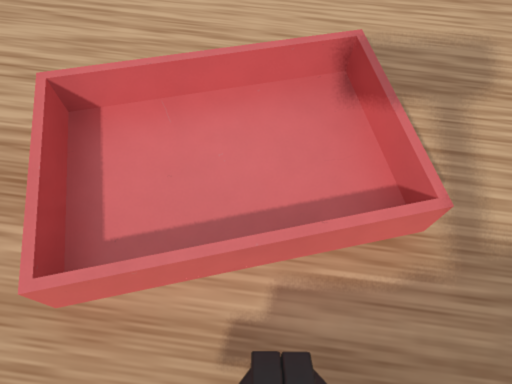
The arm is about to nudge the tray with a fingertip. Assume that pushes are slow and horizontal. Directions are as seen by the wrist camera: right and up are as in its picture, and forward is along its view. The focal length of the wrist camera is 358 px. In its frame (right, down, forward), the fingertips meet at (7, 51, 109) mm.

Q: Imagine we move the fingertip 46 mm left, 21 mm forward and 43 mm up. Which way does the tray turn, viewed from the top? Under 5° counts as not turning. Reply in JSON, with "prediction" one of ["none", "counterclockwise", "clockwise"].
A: {"prediction": "clockwise"}

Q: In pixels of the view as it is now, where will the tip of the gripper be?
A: (148, 213)

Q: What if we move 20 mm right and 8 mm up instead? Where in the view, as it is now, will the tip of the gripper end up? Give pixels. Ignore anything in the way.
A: (346, 332)
